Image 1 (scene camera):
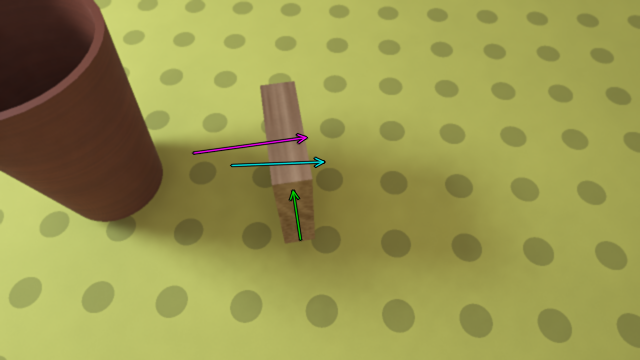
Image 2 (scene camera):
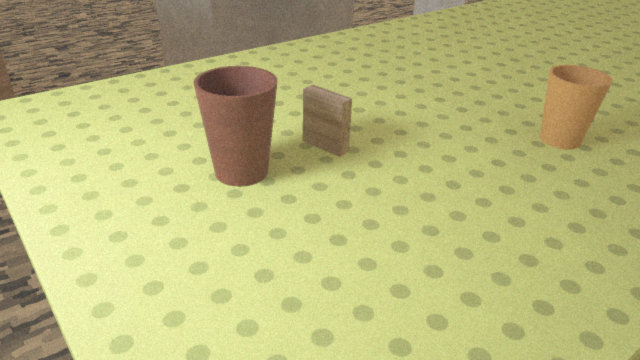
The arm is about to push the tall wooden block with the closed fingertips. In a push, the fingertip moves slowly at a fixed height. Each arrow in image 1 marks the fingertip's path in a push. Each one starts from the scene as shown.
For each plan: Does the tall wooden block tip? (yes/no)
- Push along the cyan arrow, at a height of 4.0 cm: yes
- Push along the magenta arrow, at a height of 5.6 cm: yes
